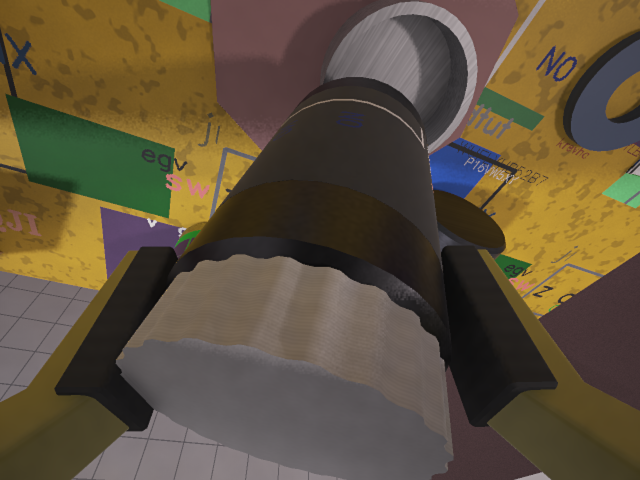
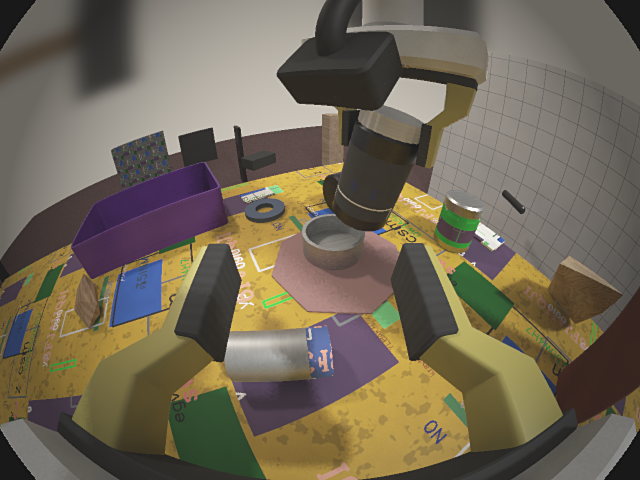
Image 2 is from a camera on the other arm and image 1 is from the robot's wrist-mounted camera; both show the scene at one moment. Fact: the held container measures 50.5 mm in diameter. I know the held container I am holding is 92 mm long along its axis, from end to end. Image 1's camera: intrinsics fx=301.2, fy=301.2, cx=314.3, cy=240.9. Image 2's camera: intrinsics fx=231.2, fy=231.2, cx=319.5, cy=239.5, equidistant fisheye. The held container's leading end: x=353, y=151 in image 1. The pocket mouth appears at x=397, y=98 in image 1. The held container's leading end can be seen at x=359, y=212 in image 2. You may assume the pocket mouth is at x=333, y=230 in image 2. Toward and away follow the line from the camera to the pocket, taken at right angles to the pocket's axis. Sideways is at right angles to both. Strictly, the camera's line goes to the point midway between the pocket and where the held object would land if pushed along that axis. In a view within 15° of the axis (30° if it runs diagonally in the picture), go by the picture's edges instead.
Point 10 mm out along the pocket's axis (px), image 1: x=403, y=106
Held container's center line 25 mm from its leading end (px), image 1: x=343, y=187
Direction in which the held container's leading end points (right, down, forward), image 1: [0.22, -0.66, 0.72]
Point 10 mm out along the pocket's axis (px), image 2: x=334, y=221
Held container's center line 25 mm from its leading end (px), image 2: x=368, y=190
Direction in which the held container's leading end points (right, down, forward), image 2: [-0.18, 0.68, 0.71]
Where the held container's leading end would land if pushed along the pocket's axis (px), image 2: x=357, y=232
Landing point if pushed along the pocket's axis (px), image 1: x=347, y=129
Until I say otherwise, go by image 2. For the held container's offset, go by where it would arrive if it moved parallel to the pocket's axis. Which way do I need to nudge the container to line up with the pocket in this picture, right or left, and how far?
Left, 22 mm
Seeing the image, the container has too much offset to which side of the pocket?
The right
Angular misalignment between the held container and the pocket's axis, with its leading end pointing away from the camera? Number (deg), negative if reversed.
+7
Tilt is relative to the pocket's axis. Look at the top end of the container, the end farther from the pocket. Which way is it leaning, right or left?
Right
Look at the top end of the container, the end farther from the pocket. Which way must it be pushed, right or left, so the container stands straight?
Left
